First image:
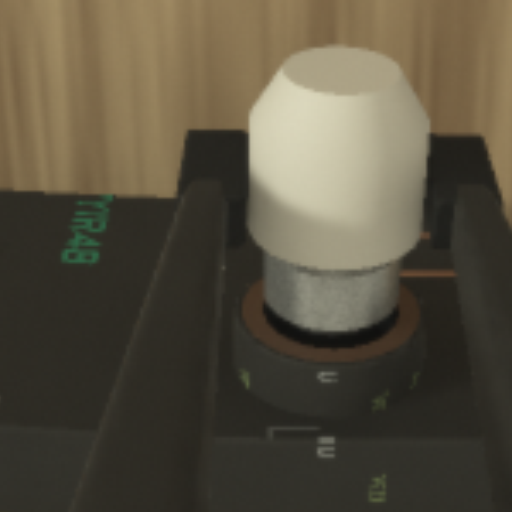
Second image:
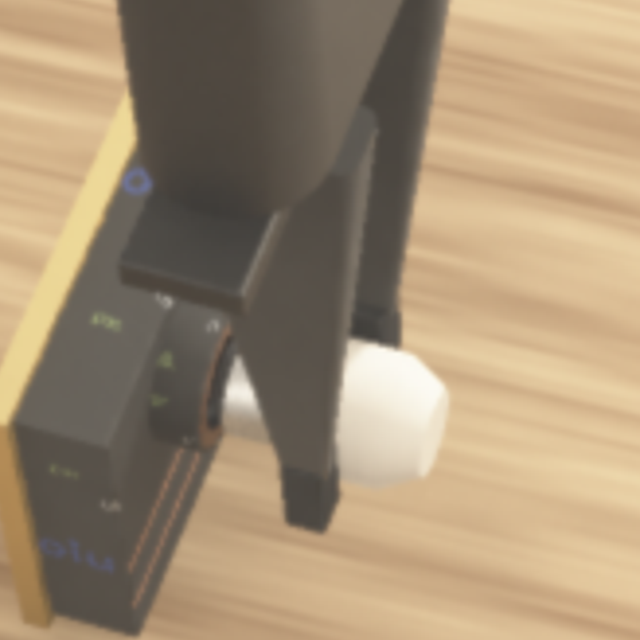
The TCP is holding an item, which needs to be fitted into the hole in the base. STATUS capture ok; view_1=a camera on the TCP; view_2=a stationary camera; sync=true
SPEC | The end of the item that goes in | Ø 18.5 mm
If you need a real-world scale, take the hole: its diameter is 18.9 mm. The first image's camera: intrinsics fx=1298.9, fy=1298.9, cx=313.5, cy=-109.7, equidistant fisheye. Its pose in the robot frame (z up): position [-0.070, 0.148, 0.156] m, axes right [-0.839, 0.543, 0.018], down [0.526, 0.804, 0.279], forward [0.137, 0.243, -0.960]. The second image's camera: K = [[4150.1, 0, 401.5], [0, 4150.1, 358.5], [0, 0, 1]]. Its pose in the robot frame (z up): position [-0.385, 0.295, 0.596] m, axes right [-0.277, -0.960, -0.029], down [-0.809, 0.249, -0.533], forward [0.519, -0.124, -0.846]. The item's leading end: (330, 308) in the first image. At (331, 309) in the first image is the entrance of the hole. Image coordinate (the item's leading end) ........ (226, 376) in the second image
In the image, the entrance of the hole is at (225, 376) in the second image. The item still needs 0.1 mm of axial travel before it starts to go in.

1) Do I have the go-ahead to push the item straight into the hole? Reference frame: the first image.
Yes. It's lined up and straight, so guide it straight in.
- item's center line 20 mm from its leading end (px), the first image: (336, 185)
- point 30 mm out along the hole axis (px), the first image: (340, 118)
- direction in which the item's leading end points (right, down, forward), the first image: [-0.03, 0.96, 0.28]
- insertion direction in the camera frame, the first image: [-0.03, 0.96, 0.28]
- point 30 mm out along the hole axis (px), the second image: (394, 423)
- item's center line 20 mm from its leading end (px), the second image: (338, 407)
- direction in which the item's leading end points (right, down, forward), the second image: [-0.95, -0.26, 0.19]
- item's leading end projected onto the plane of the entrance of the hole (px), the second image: (225, 376)
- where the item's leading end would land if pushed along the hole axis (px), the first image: (330, 309)
